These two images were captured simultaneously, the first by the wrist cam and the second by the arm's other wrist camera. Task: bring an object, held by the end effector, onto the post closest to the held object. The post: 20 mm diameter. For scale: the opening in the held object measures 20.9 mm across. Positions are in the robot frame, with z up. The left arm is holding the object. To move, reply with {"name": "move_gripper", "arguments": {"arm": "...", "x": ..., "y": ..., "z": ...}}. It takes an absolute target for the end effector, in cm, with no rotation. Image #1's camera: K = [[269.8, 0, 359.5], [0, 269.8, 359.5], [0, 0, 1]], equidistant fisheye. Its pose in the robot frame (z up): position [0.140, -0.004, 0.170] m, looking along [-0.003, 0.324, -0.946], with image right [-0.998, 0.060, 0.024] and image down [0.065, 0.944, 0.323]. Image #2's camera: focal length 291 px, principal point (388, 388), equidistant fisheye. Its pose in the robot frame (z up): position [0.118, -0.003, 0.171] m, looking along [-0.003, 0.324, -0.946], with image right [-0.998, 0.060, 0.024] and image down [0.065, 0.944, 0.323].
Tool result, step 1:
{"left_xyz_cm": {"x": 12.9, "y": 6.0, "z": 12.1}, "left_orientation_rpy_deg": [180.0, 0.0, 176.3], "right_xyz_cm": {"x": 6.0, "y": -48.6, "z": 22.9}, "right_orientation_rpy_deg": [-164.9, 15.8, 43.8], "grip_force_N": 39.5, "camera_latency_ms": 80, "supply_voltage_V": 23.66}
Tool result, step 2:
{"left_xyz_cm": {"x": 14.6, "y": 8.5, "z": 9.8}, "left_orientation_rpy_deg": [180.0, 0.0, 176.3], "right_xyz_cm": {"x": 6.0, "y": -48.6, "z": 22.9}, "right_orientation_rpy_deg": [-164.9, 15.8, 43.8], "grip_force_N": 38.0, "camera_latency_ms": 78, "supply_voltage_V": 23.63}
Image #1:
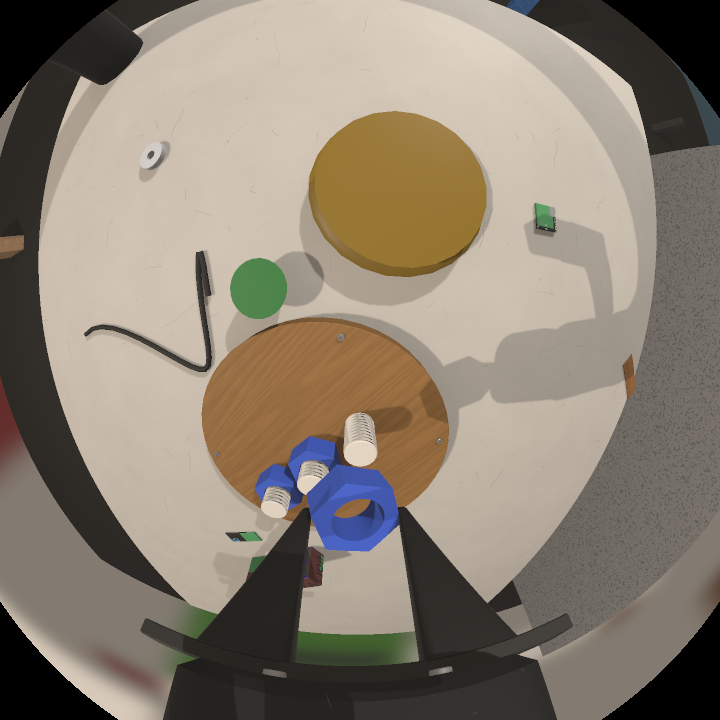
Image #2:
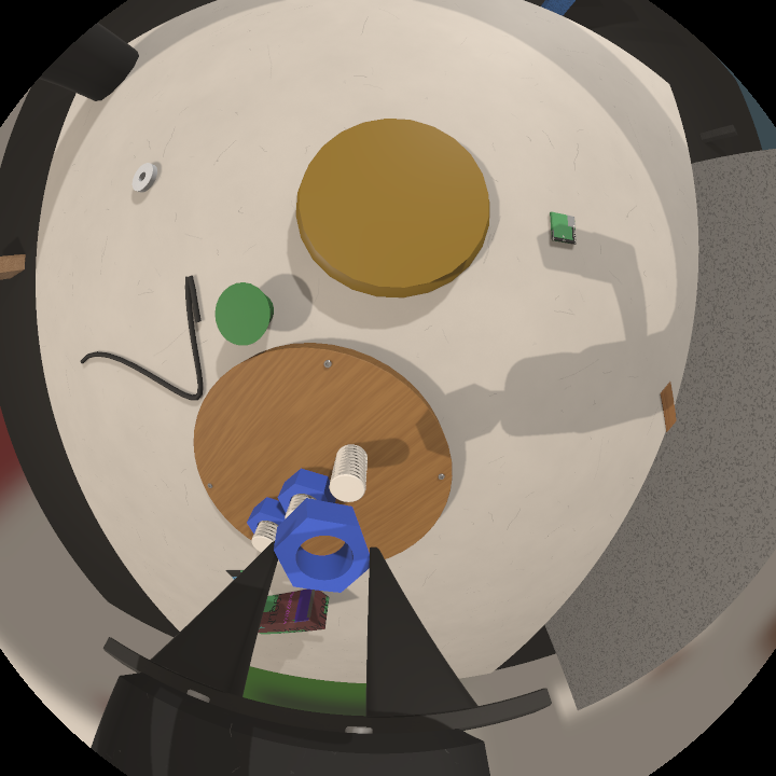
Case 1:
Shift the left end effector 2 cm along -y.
{"name": "move_gripper", "arguments": {"arm": "left", "x": 14.6, "y": 6.5, "z": 9.8}}
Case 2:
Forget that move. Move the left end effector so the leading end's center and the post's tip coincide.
{"name": "move_gripper", "arguments": {"arm": "left", "x": 14.0, "y": 9.2, "z": 5.8}}
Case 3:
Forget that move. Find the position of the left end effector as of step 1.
{"x": 12.9, "y": 6.0, "z": 12.1}
